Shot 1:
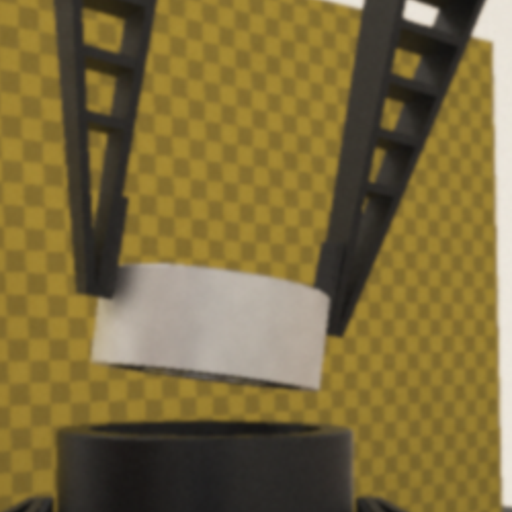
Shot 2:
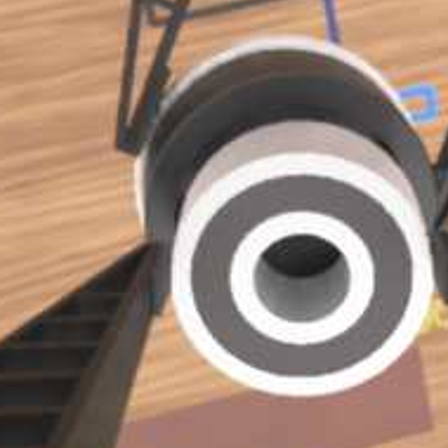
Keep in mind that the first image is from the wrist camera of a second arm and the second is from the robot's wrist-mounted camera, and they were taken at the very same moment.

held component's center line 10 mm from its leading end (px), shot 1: [211, 324]
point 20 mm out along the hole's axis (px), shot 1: [204, 321]
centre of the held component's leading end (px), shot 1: [204, 376]
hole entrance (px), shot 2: [293, 215]
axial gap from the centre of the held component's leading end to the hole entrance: 10 mm
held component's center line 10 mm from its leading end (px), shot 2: [301, 260]
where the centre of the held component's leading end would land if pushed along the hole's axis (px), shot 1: [204, 427]
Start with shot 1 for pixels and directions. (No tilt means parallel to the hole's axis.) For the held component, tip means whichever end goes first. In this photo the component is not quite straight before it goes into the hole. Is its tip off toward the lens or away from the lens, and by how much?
Toward the lens, 3°
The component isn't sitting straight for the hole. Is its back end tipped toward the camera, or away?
Away
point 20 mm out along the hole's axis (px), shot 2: [309, 261]
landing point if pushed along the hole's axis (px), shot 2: [293, 215]
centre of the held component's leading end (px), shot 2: [301, 236]
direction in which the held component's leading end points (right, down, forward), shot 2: [-0.02, -0.28, 0.96]
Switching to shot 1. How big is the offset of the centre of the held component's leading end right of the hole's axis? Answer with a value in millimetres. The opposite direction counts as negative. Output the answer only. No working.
0
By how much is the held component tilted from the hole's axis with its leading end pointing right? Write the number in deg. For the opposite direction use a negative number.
-7
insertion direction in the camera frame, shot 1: [0.00, 1.00, 0.02]
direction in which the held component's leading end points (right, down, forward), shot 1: [-0.12, 0.99, -0.03]
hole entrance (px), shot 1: [204, 427]
